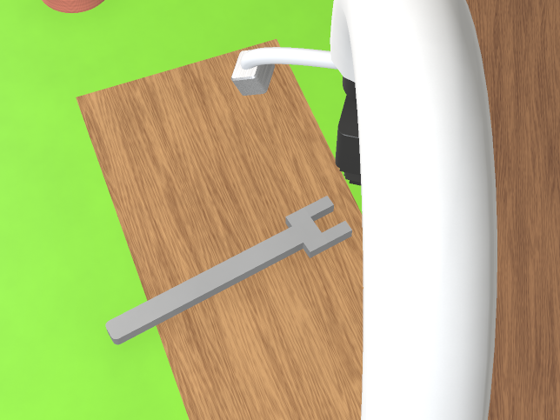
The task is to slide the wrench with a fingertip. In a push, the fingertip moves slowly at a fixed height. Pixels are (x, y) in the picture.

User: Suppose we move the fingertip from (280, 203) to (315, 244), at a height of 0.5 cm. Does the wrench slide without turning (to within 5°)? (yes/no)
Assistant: no
